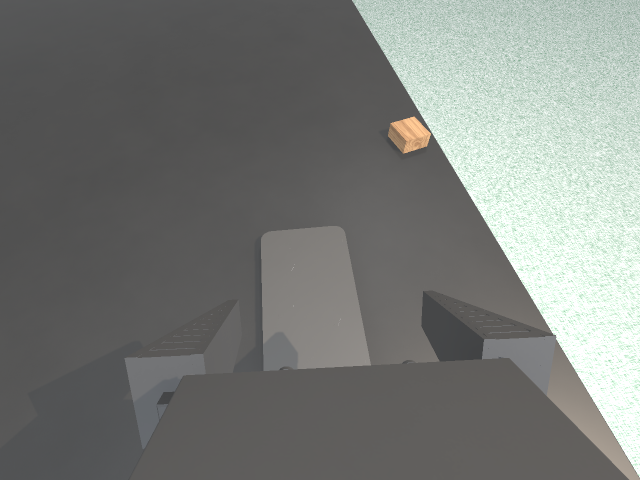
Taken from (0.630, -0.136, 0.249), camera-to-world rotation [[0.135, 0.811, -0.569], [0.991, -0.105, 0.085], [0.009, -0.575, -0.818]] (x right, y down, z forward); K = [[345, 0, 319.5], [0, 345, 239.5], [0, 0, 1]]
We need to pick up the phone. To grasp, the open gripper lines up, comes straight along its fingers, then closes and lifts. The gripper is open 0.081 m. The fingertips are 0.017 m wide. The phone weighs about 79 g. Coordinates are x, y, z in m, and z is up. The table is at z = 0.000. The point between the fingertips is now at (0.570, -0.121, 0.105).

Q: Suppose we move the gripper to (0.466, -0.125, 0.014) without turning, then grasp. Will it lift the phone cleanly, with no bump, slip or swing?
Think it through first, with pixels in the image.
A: Open fingertips: (254, 242) and (351, 239)
Their height above the table: 0.014 m
Way in: clear.
The fingers overlap it by 0.002 m from their tips.
Width at the pads: 0.072 m
Once gripped, the pads press on it about 5° from head-on.
Weight: about 79 g
Center of mass: (311, 311)
The pads can hold that.
Answer: Yes
